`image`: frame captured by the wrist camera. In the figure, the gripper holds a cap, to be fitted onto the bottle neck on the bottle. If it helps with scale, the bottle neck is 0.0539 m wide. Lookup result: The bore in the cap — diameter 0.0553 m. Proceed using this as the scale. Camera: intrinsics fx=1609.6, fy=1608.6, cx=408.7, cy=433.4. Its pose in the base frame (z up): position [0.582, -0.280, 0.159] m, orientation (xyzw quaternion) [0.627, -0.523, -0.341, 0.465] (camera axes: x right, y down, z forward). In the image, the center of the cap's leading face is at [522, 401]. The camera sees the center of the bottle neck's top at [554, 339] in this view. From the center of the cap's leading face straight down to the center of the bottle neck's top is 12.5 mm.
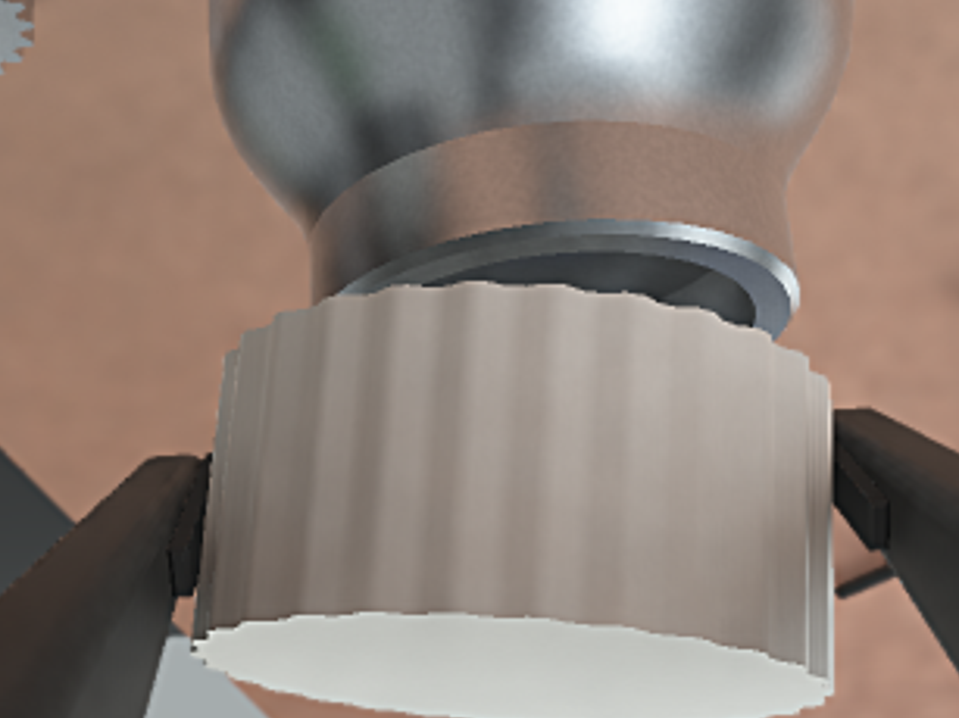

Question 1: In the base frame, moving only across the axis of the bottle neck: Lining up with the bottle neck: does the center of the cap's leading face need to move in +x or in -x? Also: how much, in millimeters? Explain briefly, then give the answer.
Move right ≈ 4.0 mm, along [0.33, -0.95, 0.00]
Move away from the camera ≈ 15.0 mm, along [-0.95, -0.33, 0.00]
x: 4.0 × 0.33 + 15.0 × -0.95 = -12.9 mm
Answer: 12.9 mm -x
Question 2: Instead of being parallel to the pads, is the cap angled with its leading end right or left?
Right
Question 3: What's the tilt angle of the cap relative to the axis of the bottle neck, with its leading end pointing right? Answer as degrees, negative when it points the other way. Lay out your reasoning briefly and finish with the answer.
Leading end at [522, 401]
20 mm back along its center line: [511, 597]
If it were straight, that would be at [539, 595]
The difference has a component of 28.3 px left
At about 10.41 px/mm, that's 28.3 / 10.41 = 2.7 mm
Its tail end leans asin(2.7 / 20) = 8° that way, so its leading end points right
Answer: 8
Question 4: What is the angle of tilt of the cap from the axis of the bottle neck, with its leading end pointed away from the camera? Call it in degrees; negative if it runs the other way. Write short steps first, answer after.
If it were straight, the cap would be seen about 70° from end-on
It's seen about 71° from end-on
Its tail end leans 71 - 70 = 1° away from the camera, so its leading end points toward the camera
Answer: -1
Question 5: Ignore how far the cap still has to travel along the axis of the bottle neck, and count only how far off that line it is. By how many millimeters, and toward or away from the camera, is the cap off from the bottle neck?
15.0 mm toward the camera.
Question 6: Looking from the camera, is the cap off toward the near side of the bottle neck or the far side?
Near side
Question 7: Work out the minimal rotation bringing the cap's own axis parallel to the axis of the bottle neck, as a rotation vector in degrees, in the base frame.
[7, 3, 0]
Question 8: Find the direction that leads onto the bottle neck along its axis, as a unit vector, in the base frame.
[0.00, 0.00, -1.00]
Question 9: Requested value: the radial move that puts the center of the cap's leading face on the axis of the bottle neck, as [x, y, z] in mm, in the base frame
[-12.9, -8.7, 0.0]
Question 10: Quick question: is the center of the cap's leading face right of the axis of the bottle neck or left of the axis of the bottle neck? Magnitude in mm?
4.0 mm left
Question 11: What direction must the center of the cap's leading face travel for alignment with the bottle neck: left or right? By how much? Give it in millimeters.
4.0 mm right
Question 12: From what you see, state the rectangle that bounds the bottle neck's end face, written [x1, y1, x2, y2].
[323, 234, 790, 419]
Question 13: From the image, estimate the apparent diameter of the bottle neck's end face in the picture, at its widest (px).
468
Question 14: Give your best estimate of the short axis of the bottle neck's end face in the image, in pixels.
180
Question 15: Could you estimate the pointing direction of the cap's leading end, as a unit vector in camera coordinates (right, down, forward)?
[0.08, -0.95, 0.30]
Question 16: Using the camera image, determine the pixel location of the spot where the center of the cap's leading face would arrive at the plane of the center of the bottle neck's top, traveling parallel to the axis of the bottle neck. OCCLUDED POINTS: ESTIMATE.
[512, 287]
